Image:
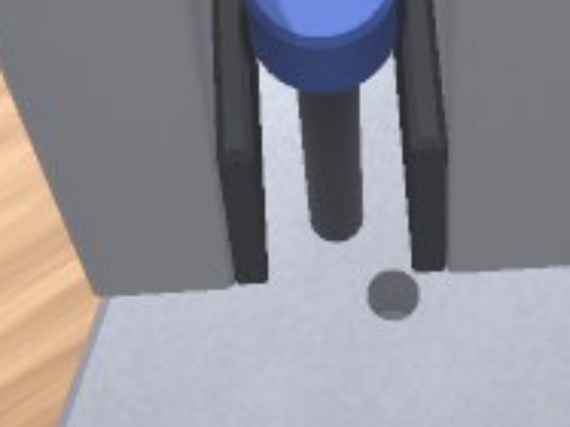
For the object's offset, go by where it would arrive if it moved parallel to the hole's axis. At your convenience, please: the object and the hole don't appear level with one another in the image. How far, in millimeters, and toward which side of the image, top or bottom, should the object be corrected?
Toward the top, 2.5 mm
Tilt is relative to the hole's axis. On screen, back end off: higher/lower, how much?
Higher, 3°
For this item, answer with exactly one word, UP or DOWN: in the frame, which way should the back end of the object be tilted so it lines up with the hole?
DOWN
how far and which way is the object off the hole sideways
4.5 mm left
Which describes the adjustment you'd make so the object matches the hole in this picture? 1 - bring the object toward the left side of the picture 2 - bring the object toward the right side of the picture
2
